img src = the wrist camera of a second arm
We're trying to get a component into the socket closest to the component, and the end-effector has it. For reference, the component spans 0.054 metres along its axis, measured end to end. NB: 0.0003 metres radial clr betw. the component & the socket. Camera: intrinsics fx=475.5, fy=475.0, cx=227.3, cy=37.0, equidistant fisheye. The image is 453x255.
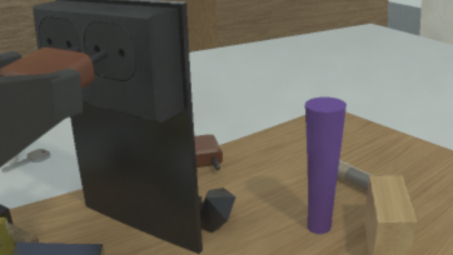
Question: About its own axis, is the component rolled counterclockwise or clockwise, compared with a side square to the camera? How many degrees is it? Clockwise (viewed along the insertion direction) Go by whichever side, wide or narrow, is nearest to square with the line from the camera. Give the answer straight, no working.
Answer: 27° clockwise
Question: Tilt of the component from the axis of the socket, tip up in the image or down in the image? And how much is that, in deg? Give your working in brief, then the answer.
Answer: Tip at (91,51)
20 mm back along its center line: (67,64)
If it were straight, that would be at (63,60)
The difference has a component of 5.1 px down in the image
At about 1.97 px/mm, that's 5.1 / 1.97 = 2.6 mm
Its rear end leans asin(2.6 / 20) = 7° that way, so its tip points up in the image
Final answer: 7° up
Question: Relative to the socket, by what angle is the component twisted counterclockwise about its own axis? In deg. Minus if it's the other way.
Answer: -2
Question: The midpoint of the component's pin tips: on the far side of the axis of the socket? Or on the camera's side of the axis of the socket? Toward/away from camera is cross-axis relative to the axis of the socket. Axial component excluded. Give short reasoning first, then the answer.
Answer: Tip at (91,51), socket at (108,51)
Gap along the axis ≈ 7.8 mm
Pushed straight in, it lands at (101,47)
Its miss has a component of 5.4 px away from the camera
Scale that way ≈ 1.2 px/mm
Offset = 5.4 / 1.2 = 4.5 mm
Final answer: far side
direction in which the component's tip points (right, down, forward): [0.40, -0.32, 0.86]
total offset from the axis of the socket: 5.5 mm
